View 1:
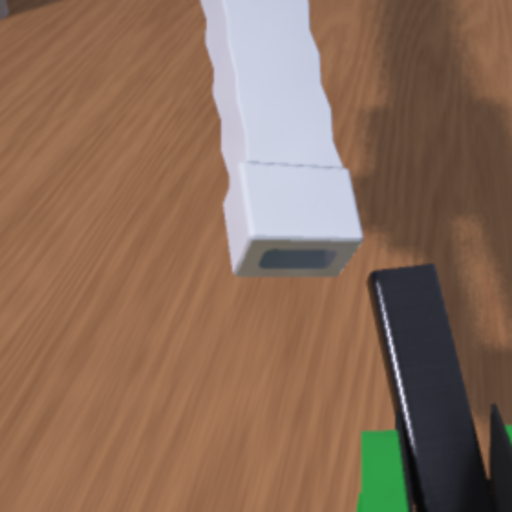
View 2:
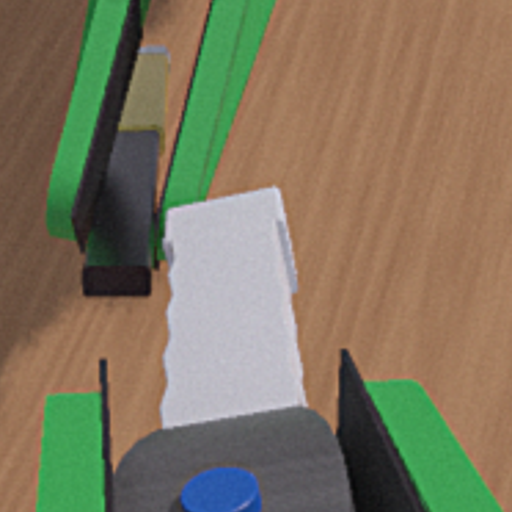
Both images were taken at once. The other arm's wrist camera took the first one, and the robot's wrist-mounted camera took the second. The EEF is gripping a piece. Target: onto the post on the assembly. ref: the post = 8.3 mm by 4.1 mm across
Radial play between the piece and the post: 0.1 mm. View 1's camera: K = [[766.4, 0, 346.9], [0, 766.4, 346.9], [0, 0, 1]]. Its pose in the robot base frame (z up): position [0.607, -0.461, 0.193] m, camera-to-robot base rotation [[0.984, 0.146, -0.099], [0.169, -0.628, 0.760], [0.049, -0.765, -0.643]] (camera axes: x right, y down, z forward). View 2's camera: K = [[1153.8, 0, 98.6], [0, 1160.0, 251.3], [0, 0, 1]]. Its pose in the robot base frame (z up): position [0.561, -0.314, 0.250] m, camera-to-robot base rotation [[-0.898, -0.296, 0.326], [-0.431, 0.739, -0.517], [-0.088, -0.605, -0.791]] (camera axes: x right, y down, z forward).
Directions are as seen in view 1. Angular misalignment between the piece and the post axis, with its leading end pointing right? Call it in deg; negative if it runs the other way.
0

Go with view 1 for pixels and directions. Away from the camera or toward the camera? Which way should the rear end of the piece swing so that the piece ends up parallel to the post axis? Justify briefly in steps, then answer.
Leading end at [298, 259]
30 mm back along its center line: [260, 48]
If it were straight, that would be at [256, 38]
The difference has a component of 9.7 px away from the camera
At about 5.6 px/mm, that's 9.7 / 5.6 = 1.7 mm
Its rear end leans asin(1.7 / 30) = 3° that way, so its leading end points toward the camera
Answer: Toward

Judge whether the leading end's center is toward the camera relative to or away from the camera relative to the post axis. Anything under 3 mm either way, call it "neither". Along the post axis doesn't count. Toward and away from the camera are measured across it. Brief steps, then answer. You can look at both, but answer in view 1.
View 1: leading end at [298, 259], post at [400, 273]
View 2: leading end at [229, 232], post at [116, 281]
Let g be the gap along the axis, d the offset away from view 1's camera, and s the offset to the right in view 1
s ≈ -11.3 mm
In view 1 it looks 4.2 mm out along the axis: 0.93 g - 0.37 d - 0.02 s = 4.2
In view 2 it looks -7.3 mm out along the axis: 0.4 g + 0.91 d - 0.07 s = -7.3
Solving: g = 0.6 mm, d = -9.2 mm
Answer: Toward

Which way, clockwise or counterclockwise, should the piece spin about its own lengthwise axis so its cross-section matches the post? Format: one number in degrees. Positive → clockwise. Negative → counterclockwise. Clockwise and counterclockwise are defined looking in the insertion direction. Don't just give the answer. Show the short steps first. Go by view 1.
Across its leading end, its midline runs from [240, 258] to [351, 260]
Matched to the post, that would run from [239, 264] to [355, 254]
So it's rolled about 12° counterclockwise
Answer: 12

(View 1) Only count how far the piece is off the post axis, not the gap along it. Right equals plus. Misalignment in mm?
-11.3 mm

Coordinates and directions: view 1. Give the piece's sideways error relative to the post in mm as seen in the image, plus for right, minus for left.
-11.3 mm

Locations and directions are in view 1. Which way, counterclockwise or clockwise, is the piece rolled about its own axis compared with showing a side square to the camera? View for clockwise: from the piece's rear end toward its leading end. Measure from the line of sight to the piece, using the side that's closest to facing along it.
Counterclockwise

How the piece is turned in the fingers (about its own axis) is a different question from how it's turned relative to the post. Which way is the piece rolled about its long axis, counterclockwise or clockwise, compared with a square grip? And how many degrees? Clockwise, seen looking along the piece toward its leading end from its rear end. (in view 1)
Counterclockwise, 13°

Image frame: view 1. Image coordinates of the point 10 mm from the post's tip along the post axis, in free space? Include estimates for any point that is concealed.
[384, 201]

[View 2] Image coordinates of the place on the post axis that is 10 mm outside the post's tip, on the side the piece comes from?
[111, 318]

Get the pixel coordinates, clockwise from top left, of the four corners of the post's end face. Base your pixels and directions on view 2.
[81, 266], [151, 265], [152, 297], [82, 298]

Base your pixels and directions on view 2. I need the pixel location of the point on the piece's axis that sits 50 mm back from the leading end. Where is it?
[242, 502]

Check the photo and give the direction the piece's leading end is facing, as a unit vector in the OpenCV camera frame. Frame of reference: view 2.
[0.08, -0.42, 0.90]

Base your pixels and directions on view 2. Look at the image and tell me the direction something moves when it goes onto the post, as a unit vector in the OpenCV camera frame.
[0.07, -0.37, 0.93]

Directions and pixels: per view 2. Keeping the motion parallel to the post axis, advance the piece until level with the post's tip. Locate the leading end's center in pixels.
[229, 230]

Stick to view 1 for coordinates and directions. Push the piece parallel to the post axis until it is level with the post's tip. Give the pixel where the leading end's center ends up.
[298, 263]

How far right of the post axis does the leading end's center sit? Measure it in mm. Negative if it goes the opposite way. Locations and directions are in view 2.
12.9
